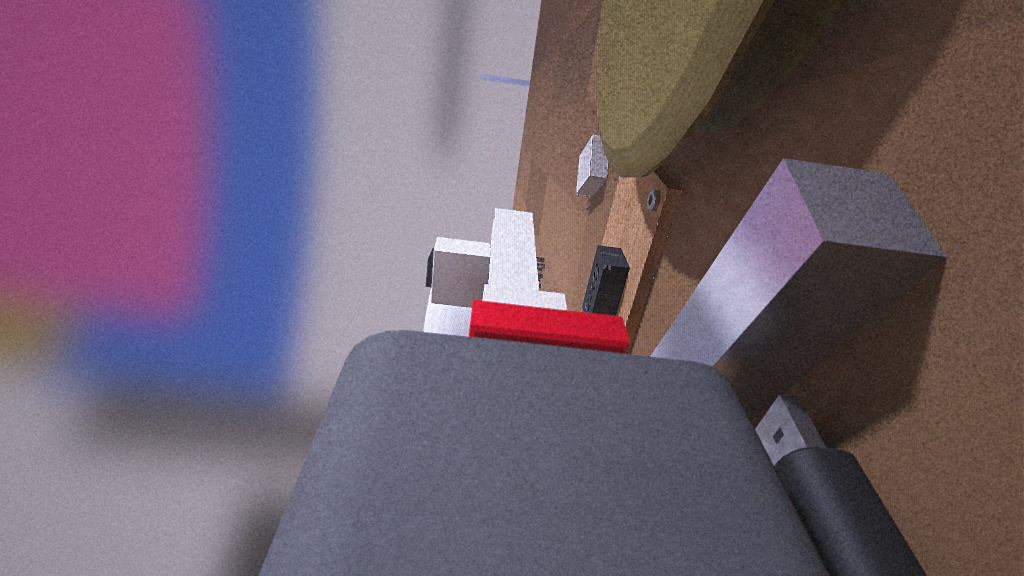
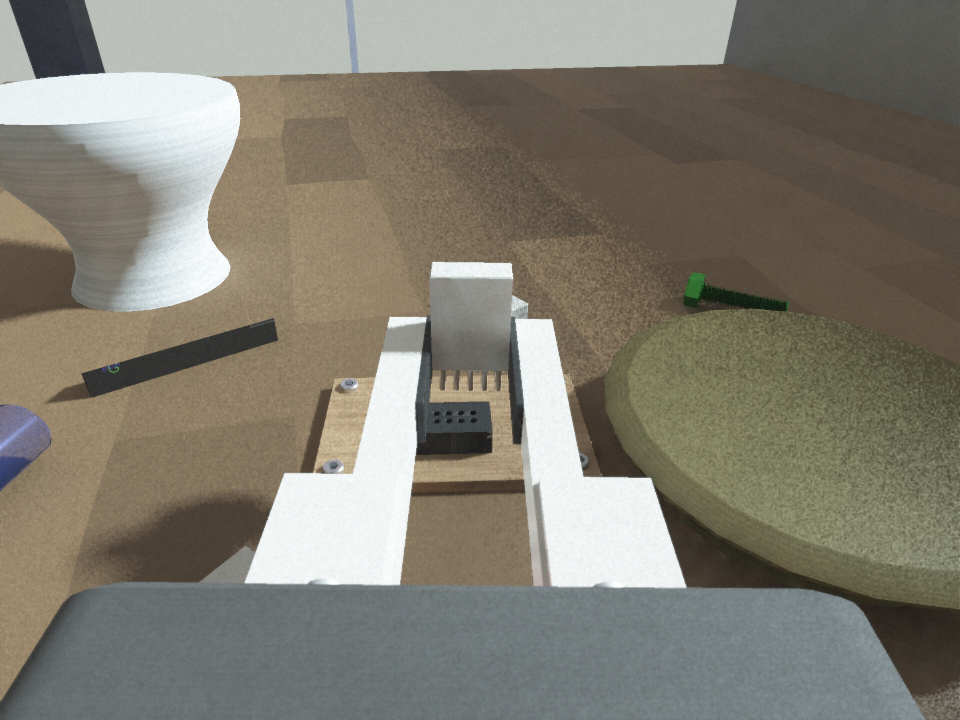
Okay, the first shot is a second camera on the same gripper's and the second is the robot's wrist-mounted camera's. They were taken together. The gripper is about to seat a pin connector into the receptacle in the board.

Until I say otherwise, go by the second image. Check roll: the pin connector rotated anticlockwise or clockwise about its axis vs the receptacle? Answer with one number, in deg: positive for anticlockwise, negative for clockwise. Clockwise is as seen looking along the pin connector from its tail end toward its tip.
-3
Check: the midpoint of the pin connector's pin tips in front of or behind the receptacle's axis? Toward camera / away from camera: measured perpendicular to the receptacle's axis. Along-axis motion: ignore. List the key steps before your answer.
The second image: tip at x=470, y=385, receptacle at x=448, y=416
The first image: tip at x=540, y=282, receptacle at x=592, y=287
Let g be the gap along the axis, d the offset away from the second image's camera, and s the offset to the right in the second image
s ≈ 5.8 mm
In the second image it looks 8.0 mm out along the axis: 0.78 g + 0.63 d - 0.01 s = 8.0
In the first image it looks 15.6 mm out along the axis: 0.97 g + 0.2 d - 0.12 s = 15.6
Solving: g = 19.0 mm, d = -10.8 mm
So: in front
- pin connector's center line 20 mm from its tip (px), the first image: x=474, y=275
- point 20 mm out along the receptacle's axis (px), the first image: x=532, y=280
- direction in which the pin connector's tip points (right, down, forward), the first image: [0.99, 0.11, 0.08]
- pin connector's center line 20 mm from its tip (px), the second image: x=470, y=316
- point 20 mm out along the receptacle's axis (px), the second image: x=448, y=358
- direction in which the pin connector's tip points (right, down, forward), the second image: [-0.02, 0.83, 0.55]
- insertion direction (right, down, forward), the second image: [-0.02, 0.83, 0.55]
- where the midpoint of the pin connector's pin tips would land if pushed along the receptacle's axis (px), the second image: x=469, y=442
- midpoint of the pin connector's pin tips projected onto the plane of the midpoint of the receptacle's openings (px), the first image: x=601, y=290
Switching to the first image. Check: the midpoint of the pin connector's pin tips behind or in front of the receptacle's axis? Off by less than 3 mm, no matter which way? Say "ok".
in front
